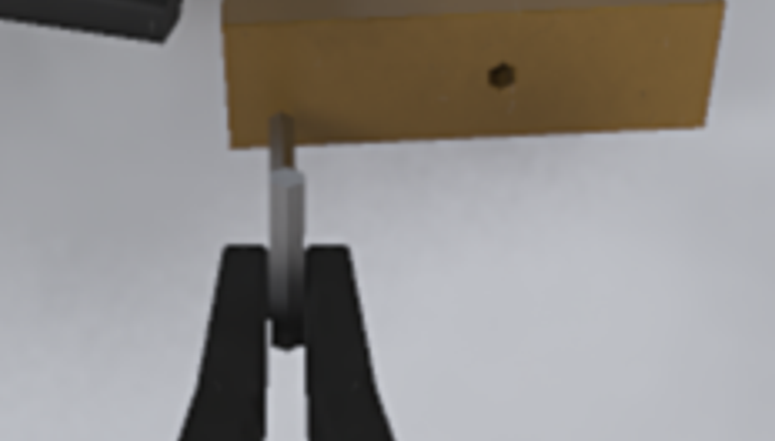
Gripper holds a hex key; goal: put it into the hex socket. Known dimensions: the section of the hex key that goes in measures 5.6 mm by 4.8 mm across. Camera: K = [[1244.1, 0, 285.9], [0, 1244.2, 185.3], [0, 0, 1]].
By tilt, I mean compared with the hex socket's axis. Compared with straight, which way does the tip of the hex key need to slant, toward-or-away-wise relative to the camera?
Toward the camera

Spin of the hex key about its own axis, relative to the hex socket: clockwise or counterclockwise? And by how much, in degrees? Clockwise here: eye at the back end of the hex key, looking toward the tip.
Unclear from this view: somewhere between 17° clockwise and 13° counterclockwise. A closer look or another angle would help.

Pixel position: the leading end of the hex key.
[281, 123]

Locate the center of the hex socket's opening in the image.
[503, 77]

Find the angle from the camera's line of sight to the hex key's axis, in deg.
25

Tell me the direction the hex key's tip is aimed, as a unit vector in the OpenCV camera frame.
[-0.02, -0.47, 0.88]

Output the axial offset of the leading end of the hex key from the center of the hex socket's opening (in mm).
2.4

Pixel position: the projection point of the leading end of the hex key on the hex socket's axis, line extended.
[505, 83]

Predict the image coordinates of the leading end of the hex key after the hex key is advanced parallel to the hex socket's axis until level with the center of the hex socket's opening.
[280, 117]
